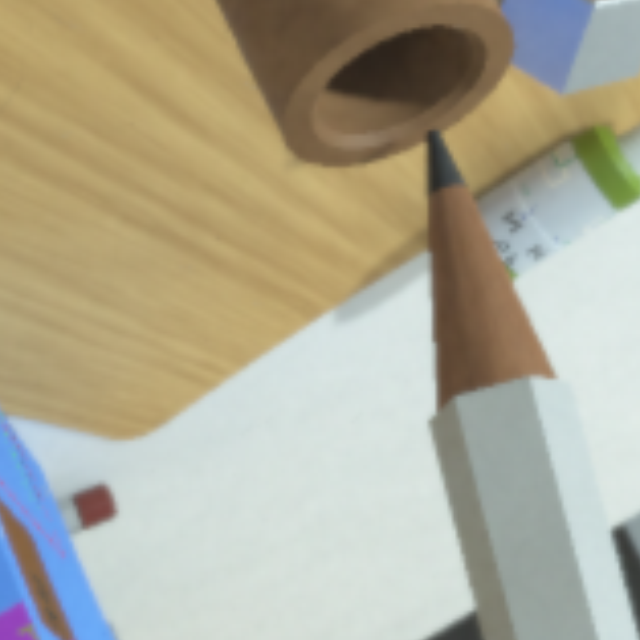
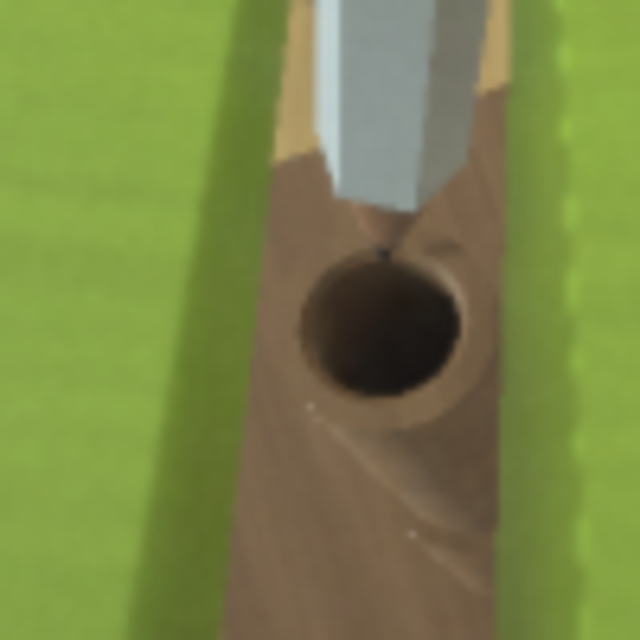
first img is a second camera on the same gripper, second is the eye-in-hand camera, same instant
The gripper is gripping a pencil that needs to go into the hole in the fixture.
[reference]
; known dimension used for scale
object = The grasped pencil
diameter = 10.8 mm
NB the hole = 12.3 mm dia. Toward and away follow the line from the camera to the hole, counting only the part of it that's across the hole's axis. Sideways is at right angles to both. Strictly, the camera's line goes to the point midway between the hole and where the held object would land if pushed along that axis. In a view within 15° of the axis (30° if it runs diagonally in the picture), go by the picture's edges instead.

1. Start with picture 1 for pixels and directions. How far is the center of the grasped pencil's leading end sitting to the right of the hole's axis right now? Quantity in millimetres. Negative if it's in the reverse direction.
0.6

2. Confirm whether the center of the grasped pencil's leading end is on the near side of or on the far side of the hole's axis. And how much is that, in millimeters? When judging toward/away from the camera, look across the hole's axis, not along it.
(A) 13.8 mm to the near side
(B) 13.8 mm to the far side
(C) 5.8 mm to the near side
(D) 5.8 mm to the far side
D

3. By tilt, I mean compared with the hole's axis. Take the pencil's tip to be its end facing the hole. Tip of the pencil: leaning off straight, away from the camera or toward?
Toward

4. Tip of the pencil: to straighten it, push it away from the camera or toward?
Away

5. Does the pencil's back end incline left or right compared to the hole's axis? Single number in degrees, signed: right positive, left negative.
-12.8

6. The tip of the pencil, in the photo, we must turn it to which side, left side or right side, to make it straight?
left
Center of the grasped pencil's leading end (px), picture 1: [432, 132]
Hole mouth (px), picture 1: [400, 88]
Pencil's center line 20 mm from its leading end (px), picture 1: [490, 366]
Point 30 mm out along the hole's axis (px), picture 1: [581, 423]
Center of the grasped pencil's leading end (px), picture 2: [384, 253]
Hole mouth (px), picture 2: [383, 325]
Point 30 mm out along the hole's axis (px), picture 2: [291, 198]
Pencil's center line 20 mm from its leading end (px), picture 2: [390, 162]
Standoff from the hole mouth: 1.5 mm
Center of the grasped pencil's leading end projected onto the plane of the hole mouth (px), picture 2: [387, 258]
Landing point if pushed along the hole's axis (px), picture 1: [425, 119]
